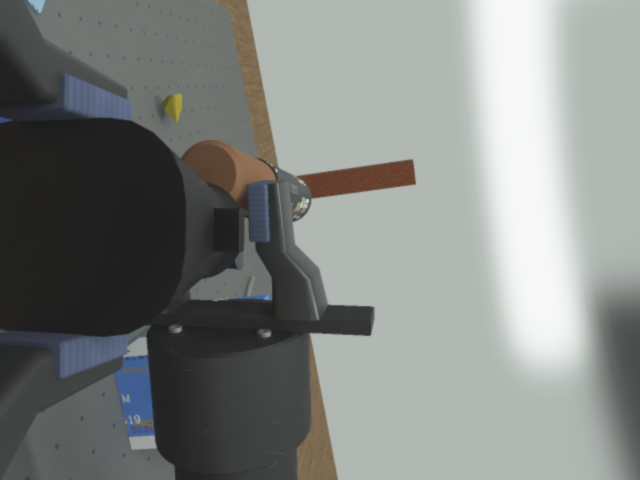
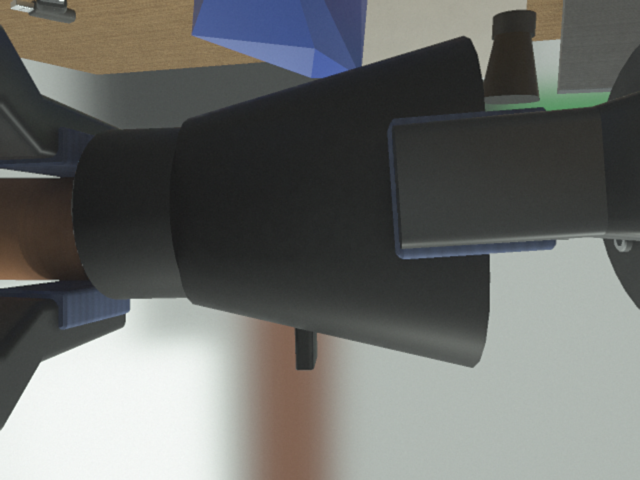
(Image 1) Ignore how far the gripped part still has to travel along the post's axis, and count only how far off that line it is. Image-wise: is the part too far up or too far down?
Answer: Too far down
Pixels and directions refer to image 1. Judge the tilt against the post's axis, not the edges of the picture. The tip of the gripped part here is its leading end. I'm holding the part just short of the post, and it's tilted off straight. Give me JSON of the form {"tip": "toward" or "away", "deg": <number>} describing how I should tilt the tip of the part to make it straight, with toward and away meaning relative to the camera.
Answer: {"tip": "away", "deg": 2}
